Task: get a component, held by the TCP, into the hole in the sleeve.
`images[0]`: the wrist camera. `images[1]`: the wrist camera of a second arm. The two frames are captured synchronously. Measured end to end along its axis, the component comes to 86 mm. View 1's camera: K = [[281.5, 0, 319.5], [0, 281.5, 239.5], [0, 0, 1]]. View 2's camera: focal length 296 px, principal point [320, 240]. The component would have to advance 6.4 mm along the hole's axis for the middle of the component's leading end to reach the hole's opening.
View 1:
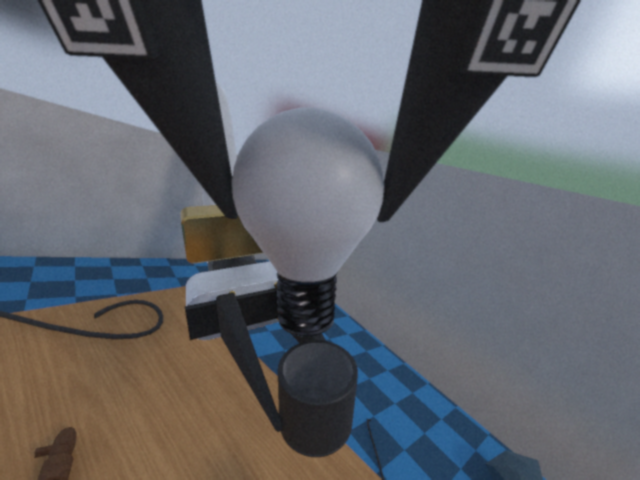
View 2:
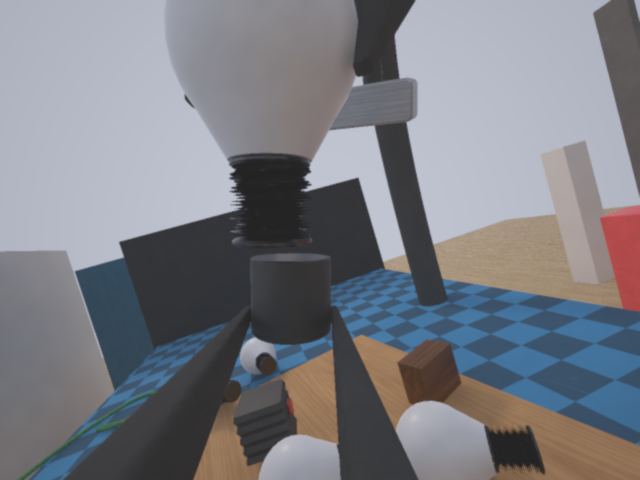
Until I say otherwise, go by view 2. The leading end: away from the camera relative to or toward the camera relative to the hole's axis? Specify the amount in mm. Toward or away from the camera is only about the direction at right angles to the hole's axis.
20.7 mm toward

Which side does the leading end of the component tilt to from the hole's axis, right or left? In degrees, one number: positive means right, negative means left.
1

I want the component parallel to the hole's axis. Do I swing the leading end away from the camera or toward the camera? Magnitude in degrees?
2° toward

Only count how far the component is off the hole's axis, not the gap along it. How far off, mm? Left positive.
6.4 mm

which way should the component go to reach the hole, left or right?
right

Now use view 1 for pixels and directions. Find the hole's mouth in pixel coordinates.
[317, 367]

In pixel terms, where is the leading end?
[306, 319]

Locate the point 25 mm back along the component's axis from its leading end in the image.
[307, 269]

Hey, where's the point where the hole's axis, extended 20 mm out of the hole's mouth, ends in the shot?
[319, 325]

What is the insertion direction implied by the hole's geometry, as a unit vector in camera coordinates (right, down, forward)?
[-0.04, 0.93, 0.37]

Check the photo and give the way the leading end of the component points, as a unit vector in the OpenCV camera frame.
[-0.03, 0.94, 0.34]

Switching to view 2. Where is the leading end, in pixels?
[272, 244]

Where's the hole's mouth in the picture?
[291, 256]

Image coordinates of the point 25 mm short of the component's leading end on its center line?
[270, 164]

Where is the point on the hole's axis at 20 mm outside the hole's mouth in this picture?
[291, 205]

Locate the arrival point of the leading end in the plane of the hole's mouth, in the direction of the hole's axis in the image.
[272, 263]

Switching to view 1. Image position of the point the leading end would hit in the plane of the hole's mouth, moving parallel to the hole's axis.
[306, 330]
